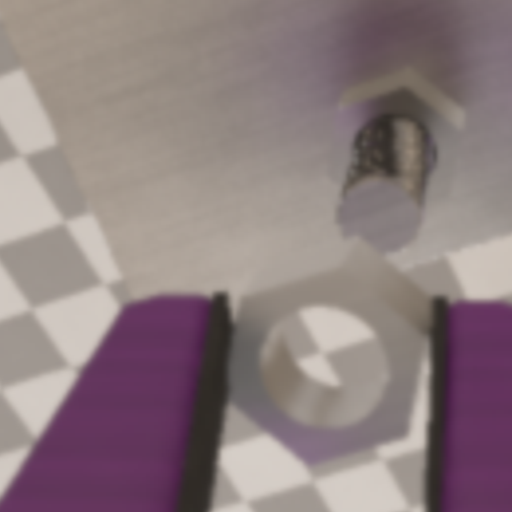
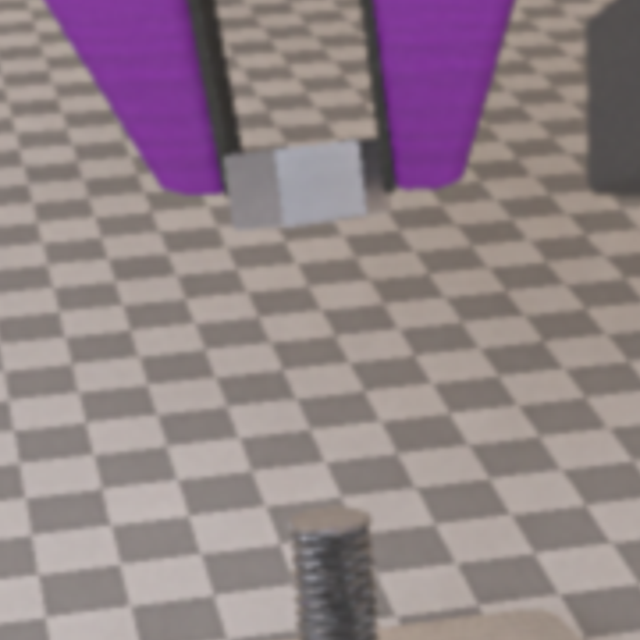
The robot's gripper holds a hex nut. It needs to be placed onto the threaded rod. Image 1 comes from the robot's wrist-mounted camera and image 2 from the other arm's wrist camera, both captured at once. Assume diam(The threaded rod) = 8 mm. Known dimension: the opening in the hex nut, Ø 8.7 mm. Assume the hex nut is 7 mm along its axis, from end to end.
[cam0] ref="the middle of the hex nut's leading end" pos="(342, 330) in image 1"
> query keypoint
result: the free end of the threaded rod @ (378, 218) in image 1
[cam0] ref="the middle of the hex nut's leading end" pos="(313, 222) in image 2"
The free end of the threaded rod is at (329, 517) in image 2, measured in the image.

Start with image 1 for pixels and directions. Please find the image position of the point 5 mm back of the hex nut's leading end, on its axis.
(329, 358)
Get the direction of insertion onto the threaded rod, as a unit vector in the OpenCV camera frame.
[0.05, -0.32, 0.95]
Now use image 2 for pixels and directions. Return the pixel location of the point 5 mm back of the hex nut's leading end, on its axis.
(306, 166)
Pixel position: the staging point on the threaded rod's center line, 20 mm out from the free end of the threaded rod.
(314, 306)
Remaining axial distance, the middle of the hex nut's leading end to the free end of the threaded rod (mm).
27 mm
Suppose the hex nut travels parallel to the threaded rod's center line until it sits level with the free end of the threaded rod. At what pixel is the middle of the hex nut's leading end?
(333, 509)
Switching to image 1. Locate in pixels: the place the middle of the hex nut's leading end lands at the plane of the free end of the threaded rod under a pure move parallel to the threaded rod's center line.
(378, 190)
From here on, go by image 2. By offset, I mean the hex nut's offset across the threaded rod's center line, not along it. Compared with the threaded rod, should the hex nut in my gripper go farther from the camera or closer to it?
It should go closer to the camera.
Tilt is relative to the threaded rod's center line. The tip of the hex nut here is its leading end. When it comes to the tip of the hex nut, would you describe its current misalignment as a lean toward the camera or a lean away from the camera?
Toward
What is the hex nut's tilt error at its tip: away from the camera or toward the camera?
The tip is off by 5.9° toward the camera.
